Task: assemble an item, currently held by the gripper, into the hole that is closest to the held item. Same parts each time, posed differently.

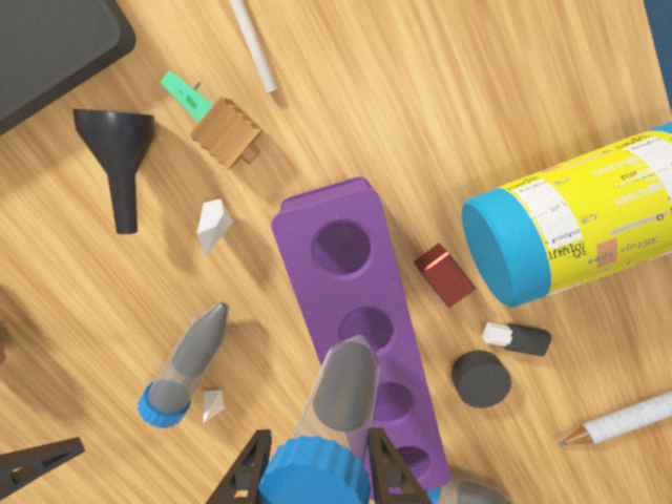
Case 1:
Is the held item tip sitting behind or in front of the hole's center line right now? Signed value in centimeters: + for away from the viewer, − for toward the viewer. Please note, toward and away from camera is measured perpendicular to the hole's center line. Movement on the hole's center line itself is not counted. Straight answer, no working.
-0.6
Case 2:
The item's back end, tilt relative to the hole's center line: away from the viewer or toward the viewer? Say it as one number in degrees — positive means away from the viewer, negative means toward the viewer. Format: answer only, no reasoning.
-4
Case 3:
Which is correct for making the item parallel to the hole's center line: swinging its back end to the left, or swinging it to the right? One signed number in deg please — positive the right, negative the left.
+13
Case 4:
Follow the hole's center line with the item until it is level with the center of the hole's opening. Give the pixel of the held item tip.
(357, 325)

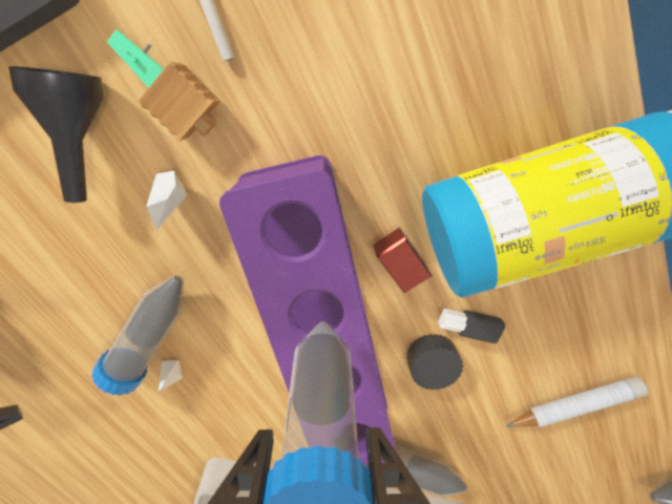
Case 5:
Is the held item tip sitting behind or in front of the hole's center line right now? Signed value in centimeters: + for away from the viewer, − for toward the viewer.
-0.5
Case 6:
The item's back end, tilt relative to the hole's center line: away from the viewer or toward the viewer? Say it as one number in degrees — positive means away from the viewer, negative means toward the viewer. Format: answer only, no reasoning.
0
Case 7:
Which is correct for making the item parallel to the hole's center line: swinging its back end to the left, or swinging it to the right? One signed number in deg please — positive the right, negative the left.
0
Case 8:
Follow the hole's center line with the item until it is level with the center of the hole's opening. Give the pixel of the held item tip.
(323, 308)

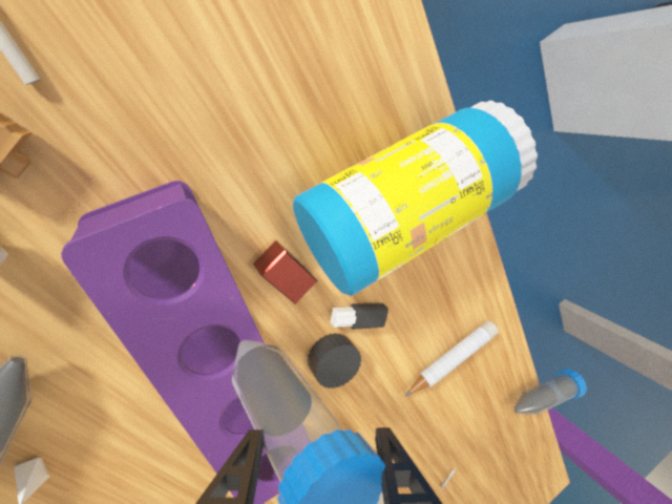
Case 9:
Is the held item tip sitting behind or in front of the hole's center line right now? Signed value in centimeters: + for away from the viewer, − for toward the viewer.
-0.6
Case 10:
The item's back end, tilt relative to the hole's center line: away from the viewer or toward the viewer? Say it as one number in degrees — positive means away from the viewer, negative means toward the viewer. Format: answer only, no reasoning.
-2
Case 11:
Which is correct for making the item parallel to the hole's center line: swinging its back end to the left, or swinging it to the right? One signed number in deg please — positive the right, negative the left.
-6
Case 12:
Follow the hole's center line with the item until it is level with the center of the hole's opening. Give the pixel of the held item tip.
(239, 332)
